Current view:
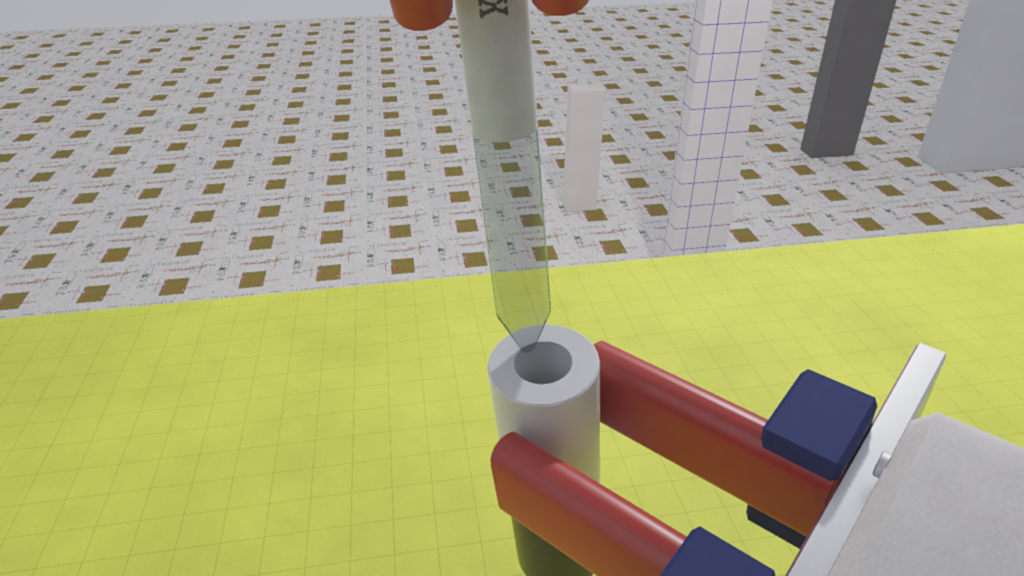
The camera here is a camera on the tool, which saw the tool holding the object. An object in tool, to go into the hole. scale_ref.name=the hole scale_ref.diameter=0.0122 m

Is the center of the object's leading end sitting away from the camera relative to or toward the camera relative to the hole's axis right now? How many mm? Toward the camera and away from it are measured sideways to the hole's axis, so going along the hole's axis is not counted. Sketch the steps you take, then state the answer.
Tip at (527, 348), hole at (543, 362)
Gap along the axis ≈ 0.3 mm
Pushed straight in, it lands at (527, 349)
Its miss has a component of 14.1 px away from the camera
Scale that way ≈ 3.44 px/mm
Offset = 14.1 / 3.44 = 4.1 mm
Answer: Away, 4.1 mm
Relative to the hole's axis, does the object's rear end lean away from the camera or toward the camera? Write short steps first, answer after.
Tip at (527, 348)
50 mm back along its center line: (504, 126)
If it were straight, that would be at (505, 138)
The difference has a component of 13.8 px away from the camera
At about 2.88 px/mm, that's 13.8 / 2.88 = 4.8 mm
Its rear end leans asin(4.8 / 50) = 6° that way, so its tip points toward the camera
Answer: Away
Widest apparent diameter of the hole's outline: 59 px
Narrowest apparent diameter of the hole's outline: 43 px
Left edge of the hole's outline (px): (513, 364)
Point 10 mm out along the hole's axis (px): (540, 327)
